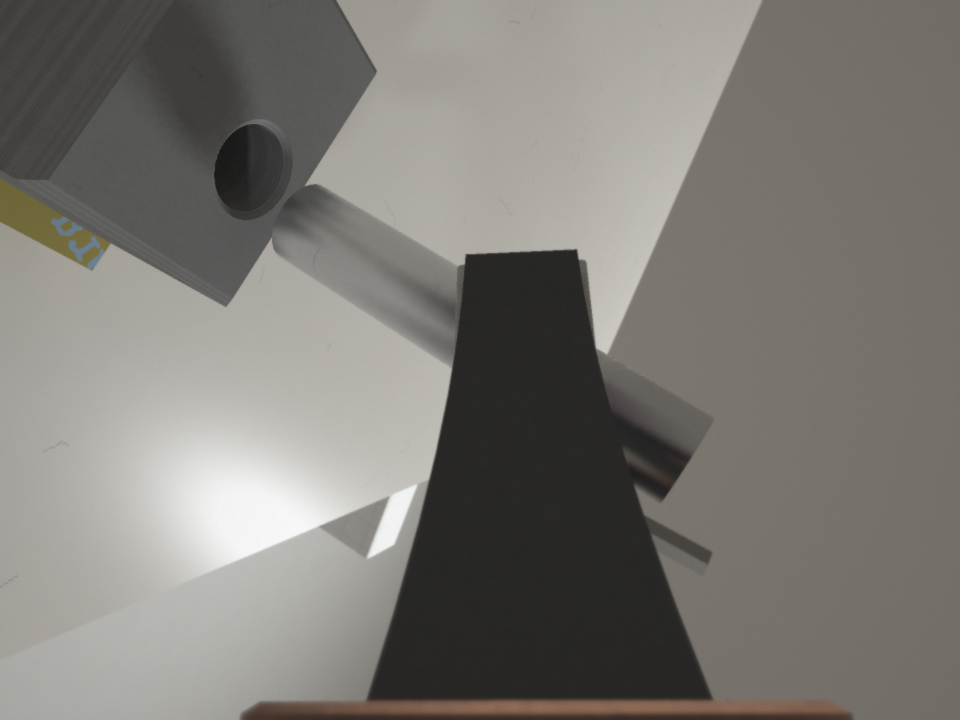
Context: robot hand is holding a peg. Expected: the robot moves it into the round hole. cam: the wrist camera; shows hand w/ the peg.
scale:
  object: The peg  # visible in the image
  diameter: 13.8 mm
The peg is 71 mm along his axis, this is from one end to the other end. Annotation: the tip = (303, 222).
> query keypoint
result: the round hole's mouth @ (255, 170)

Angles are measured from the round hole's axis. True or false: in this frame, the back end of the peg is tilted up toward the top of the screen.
False
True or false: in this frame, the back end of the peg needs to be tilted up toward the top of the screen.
True
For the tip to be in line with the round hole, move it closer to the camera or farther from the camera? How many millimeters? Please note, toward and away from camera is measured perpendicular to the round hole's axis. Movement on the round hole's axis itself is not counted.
closer, 4.8 mm
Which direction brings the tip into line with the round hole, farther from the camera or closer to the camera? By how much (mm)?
closer, 4.8 mm
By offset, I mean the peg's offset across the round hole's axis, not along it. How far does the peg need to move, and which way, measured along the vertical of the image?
4.5 mm toward the top
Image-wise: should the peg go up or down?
Up
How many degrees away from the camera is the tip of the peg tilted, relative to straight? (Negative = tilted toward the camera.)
-4°
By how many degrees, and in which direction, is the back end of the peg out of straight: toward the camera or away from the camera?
4°, away from the camera
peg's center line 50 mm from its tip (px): (555, 379)
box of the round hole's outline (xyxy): [218, 125, 287, 213]
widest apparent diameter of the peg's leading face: 83 px
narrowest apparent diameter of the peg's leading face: 50 px
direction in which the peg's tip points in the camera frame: [-0.81, -0.51, 0.29]
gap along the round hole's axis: 9.1 mm
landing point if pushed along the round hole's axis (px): (264, 204)
